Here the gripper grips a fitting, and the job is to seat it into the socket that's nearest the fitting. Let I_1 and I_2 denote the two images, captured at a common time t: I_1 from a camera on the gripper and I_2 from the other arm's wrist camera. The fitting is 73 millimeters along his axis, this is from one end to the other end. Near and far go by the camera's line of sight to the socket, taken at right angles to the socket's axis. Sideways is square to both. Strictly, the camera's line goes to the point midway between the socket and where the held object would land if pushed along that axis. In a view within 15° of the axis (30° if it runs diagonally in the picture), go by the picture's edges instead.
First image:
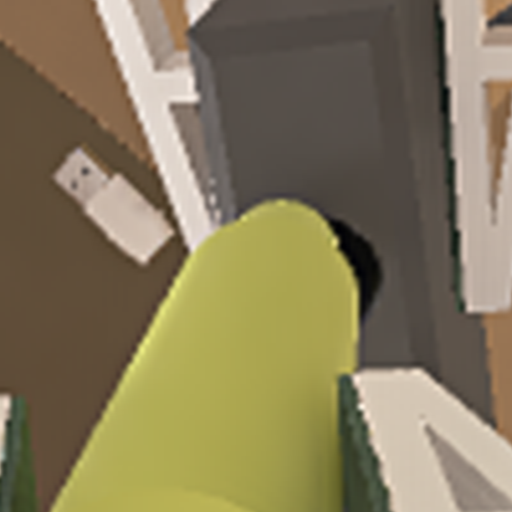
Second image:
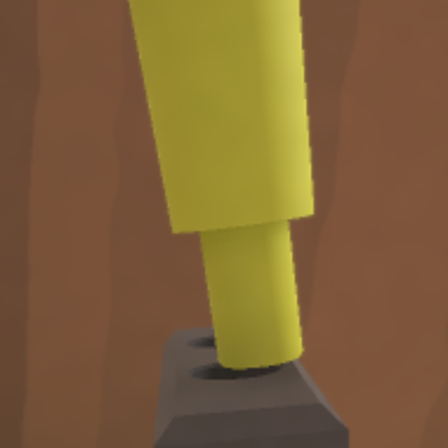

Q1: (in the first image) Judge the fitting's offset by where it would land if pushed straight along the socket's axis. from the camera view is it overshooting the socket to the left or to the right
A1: to the left
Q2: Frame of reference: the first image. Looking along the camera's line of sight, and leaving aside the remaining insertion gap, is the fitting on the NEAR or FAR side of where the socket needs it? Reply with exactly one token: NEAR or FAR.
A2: NEAR
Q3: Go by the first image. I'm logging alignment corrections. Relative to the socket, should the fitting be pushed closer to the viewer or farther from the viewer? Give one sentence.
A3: It should be pushed farther from the viewer.
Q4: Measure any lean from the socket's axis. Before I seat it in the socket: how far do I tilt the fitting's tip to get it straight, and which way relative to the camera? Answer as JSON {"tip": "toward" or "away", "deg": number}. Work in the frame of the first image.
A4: {"tip": "toward", "deg": 2}
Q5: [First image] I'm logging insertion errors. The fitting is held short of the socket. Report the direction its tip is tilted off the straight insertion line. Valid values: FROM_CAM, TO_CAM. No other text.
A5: FROM_CAM
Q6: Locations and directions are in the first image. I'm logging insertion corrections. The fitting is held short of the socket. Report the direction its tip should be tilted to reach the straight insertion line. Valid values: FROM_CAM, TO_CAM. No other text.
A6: TO_CAM
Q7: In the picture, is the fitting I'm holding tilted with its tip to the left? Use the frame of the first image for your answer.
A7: Yes
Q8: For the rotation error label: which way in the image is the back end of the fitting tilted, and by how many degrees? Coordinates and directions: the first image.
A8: Right, 3°
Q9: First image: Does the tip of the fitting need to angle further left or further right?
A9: Further right
